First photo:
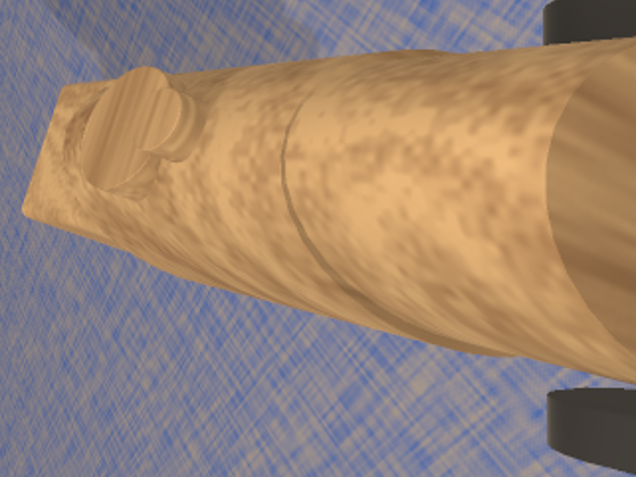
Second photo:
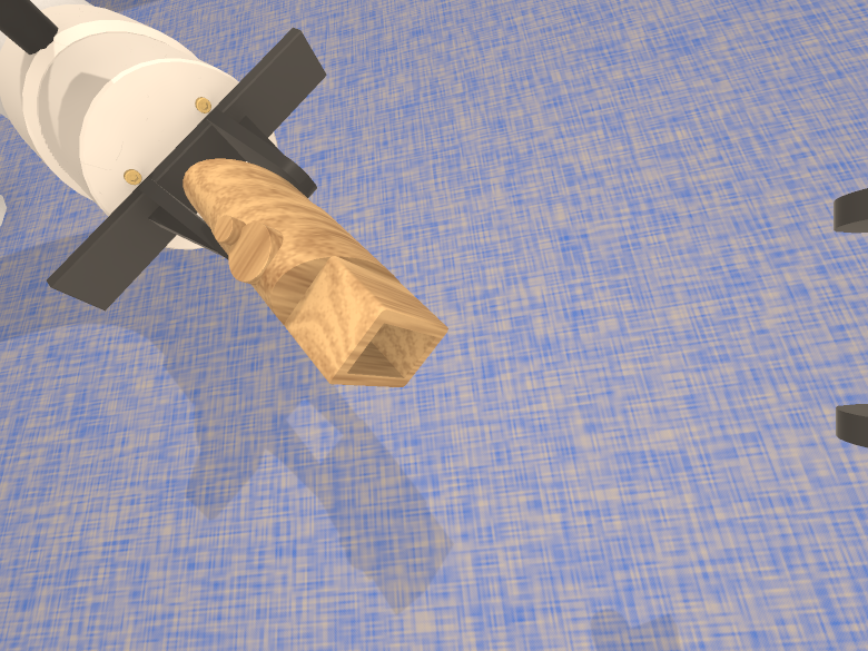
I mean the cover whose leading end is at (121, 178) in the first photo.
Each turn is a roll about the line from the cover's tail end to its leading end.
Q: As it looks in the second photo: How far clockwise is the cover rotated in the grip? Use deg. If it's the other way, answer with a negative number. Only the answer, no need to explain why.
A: -17
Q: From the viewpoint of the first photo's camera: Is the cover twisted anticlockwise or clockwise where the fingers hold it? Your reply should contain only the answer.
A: clockwise
